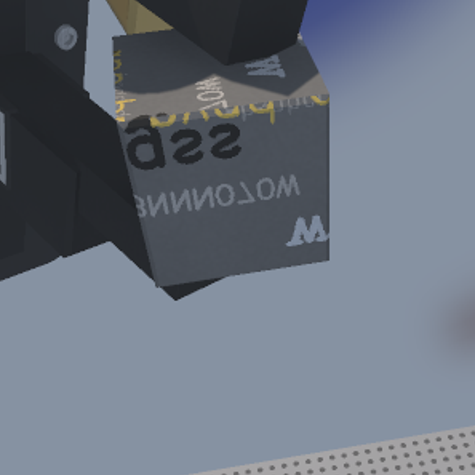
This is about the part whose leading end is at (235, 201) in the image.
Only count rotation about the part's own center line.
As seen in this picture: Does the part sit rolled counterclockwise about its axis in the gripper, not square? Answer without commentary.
Yes

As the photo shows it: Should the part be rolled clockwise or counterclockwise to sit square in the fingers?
Clockwise

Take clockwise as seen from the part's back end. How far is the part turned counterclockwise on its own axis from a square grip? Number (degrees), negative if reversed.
-18

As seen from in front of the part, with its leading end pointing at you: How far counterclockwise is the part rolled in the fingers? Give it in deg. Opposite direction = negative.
+18
